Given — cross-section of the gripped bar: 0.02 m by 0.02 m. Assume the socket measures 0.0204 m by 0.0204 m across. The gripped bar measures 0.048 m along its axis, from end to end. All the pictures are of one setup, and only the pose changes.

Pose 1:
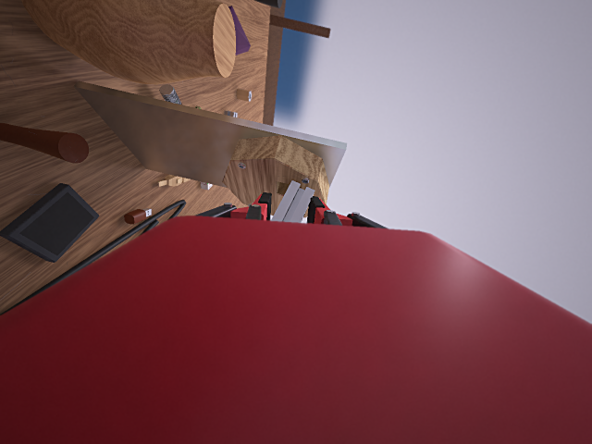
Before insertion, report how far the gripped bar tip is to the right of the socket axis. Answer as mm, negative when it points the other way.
11.8

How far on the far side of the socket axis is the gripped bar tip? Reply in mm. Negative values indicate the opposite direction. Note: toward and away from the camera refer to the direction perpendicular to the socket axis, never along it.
-14.4

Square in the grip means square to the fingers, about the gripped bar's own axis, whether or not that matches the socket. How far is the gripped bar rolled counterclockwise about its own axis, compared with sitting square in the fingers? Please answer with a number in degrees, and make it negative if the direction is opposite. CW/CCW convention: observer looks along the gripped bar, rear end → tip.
-3

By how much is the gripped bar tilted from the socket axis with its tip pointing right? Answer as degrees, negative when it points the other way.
11

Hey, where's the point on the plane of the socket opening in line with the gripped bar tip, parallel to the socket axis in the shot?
[303, 185]

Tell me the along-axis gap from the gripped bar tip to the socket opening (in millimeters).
6.4 mm

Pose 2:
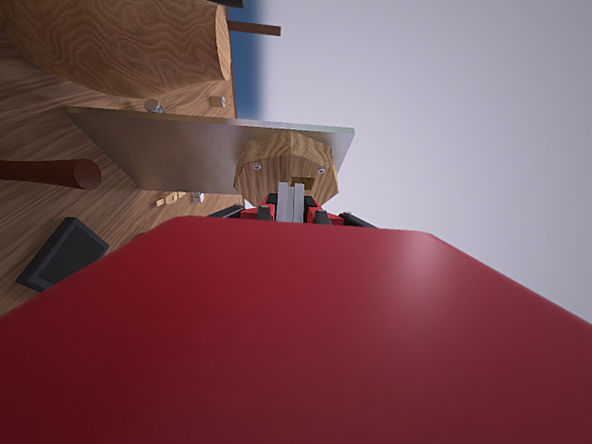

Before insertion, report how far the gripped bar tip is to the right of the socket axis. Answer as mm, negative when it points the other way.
-9.6

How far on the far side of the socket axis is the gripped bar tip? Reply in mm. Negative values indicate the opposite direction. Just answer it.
-13.8

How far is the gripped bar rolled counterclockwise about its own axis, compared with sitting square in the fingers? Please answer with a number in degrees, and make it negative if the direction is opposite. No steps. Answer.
0

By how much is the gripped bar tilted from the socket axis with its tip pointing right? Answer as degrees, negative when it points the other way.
2

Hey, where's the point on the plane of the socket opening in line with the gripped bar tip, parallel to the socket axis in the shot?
[290, 175]

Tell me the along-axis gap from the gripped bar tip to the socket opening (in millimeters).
14.6 mm

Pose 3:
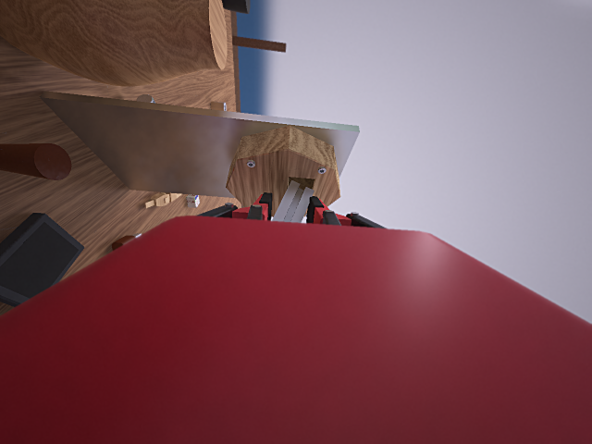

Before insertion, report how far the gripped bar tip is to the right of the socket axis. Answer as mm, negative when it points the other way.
-0.2

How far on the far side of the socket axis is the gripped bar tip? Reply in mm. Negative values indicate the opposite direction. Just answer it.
1.9

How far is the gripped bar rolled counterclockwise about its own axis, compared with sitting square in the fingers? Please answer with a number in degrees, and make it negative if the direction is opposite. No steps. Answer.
-8

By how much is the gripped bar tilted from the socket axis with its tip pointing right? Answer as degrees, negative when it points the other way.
19

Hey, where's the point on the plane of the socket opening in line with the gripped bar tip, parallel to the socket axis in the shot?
[300, 187]

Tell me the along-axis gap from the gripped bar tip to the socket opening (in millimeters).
4.5 mm

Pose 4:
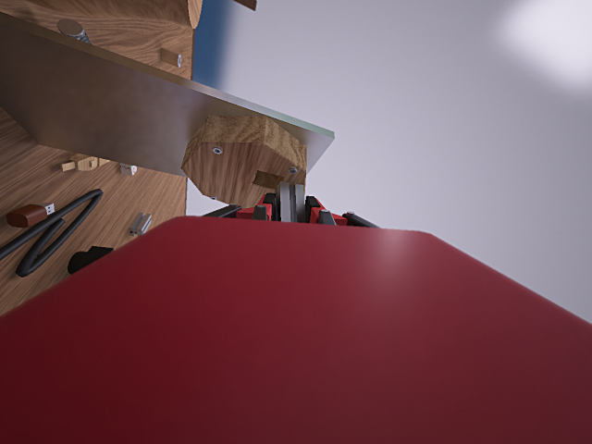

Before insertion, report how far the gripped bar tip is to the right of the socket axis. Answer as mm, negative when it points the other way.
17.1

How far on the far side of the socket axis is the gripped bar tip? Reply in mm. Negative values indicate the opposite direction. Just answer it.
5.3

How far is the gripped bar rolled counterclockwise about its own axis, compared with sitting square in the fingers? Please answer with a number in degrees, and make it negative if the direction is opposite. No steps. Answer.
-17

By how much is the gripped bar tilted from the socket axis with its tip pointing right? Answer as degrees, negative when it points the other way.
-5

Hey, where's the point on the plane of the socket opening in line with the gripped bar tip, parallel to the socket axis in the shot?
[287, 186]

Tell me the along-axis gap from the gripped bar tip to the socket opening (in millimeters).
2.6 mm

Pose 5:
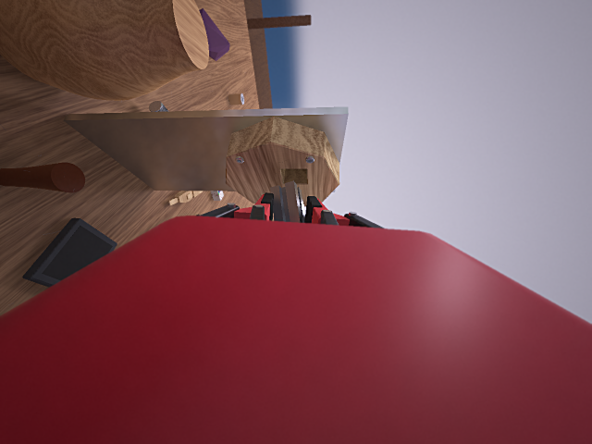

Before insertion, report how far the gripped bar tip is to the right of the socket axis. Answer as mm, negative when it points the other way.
-6.0

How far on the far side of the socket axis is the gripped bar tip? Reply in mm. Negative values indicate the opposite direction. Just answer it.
3.0

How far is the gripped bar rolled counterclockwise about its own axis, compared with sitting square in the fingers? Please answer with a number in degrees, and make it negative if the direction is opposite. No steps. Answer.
24

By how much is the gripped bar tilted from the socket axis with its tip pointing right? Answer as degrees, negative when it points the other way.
-12

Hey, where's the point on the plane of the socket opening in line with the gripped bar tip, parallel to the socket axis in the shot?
[287, 178]

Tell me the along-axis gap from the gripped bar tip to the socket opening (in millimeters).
10.1 mm
